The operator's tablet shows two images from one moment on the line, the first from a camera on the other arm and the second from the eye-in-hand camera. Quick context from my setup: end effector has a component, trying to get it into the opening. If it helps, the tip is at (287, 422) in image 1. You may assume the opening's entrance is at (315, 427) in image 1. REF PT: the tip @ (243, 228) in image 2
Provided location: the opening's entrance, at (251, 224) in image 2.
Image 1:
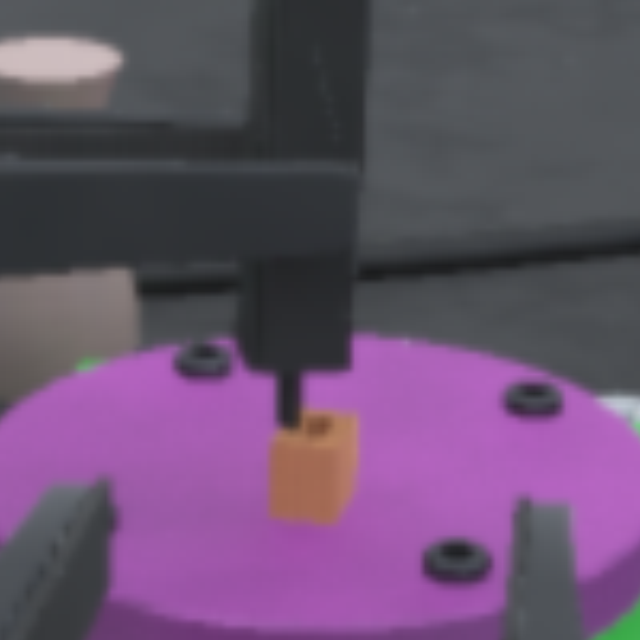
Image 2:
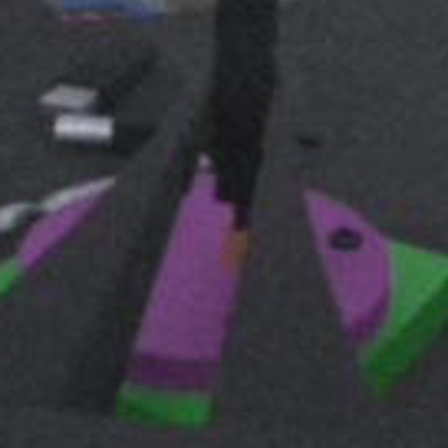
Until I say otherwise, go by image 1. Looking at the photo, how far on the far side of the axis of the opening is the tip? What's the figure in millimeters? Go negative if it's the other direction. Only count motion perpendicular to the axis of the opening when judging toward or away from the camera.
0.6

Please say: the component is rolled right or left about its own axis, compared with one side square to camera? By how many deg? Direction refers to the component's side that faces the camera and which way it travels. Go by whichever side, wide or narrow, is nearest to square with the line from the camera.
Hard to tell from this view: probably between 40 degrees left and 26 degrees right. A closer look or another angle would help.

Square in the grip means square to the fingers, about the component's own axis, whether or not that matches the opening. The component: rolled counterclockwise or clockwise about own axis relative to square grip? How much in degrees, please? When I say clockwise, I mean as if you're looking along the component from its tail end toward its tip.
Unclear from this view: somewhere between 7 degrees clockwise and 26 degrees counterclockwise. I'd look again from closer, or from another side.

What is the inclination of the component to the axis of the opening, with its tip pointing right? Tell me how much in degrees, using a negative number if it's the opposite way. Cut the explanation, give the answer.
-2

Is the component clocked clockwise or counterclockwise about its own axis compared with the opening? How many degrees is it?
Unclear from this view: probably between 1 degree clockwise and 32 degrees counterclockwise. I'd look again from closer, or from another side.
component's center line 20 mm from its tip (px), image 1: (299, 222)
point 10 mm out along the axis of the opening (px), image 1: (317, 328)
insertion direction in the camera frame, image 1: [-0.06, 0.95, 0.31]
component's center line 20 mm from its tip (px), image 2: (244, 121)
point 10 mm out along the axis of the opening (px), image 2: (252, 172)
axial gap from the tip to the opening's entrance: 0.2 mm
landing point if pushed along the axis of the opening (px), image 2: (243, 229)
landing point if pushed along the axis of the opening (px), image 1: (287, 424)

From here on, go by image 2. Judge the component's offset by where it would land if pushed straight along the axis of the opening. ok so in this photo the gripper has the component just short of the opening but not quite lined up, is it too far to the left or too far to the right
too far to the left

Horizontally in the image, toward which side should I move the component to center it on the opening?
The right.
